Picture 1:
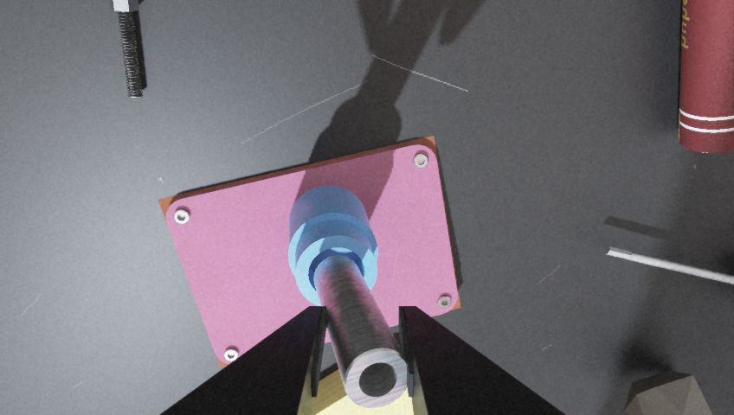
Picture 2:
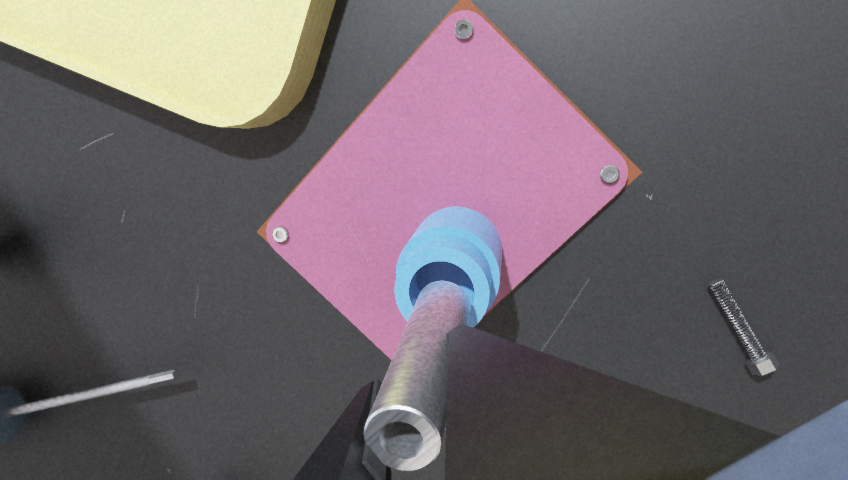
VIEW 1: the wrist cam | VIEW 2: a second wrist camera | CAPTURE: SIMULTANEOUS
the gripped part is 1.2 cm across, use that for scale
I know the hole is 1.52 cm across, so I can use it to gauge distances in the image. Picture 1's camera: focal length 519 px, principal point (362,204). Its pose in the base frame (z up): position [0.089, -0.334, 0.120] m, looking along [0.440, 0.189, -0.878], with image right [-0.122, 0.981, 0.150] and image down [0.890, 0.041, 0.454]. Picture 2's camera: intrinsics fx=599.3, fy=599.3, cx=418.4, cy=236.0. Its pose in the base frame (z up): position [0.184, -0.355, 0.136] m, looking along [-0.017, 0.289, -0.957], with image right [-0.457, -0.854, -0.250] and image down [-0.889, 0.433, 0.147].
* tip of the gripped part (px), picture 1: (336,277)
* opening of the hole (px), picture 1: (336,273)
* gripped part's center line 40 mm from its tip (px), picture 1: (371,362)
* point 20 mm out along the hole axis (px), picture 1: (343,312)
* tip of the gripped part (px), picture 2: (443,305)
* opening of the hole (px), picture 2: (441,292)
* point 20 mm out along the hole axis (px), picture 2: (429,326)
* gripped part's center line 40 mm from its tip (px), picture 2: (408,417)
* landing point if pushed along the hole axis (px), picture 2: (446,297)
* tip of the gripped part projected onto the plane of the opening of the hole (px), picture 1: (335,268)
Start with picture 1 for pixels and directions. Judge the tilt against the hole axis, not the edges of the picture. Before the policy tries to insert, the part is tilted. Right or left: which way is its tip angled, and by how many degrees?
Left, 5 degrees
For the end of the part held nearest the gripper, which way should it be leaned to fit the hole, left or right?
left
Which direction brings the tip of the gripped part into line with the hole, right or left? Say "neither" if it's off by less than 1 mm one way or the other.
neither
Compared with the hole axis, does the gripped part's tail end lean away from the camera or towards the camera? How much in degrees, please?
towards, 4°
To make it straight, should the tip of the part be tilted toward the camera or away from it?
The tip should be tilted 4° toward the camera.
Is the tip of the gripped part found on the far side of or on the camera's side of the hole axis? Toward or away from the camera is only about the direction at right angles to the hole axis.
camera's side
